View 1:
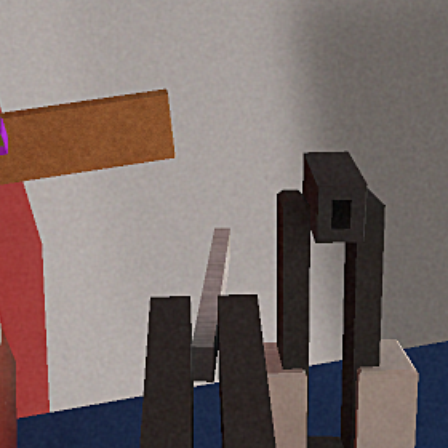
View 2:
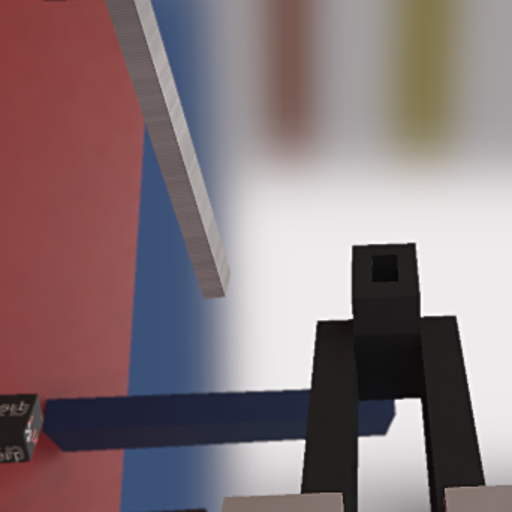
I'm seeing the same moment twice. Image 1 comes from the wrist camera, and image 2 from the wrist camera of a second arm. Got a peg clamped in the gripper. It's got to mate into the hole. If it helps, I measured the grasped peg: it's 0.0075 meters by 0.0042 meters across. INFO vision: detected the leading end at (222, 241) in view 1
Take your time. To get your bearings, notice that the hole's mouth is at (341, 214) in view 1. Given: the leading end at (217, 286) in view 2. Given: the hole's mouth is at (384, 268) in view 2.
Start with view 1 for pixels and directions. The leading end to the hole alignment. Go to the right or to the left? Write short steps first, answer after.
Leading end at (222, 241), hole at (341, 214)
Gap along the axis ≈ 2.1 mm
Pushed straight in, it lands at (222, 238)
Its miss has a component of 121.0 px to the left
Scale that way ≈ 3.66 px/mm
Offset = 121.0 / 3.66 = 33.1 mm
Answer: Right

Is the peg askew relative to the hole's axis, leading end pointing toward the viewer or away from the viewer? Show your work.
Leading end at (222, 241)
50 mm back along its center line: (210, 317)
If it were straight, that would be at (230, 331)
The difference has a component of 17.4 px toward the viewer
At about 4.08 px/mm, that's 17.4 / 4.08 = 4.3 mm
Its rear end leans asin(4.3 / 50) = 5° that way, so its leading end points away from the viewer
Answer: Away
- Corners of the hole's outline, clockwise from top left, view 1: (332, 200), (351, 199), (350, 229), (331, 229)
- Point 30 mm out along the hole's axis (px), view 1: (361, 260)
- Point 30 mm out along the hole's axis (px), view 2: (379, 138)
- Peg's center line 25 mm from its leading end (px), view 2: (182, 173)
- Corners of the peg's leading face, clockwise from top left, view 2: (210, 275), (231, 273), (225, 297), (203, 299)
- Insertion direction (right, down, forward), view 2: [0.02, 0.75, 0.66]
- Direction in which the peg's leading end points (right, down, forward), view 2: [0.11, 0.79, 0.60]
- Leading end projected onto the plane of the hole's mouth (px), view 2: (219, 294)
